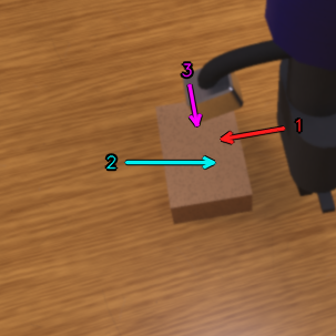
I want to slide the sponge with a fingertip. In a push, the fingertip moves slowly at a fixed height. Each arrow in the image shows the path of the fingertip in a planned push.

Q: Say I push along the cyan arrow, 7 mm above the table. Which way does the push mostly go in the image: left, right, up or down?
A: right

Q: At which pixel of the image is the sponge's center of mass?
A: (203, 157)

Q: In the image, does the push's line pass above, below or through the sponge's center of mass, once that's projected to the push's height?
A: Through it

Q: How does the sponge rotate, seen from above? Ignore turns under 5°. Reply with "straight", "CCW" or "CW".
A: straight
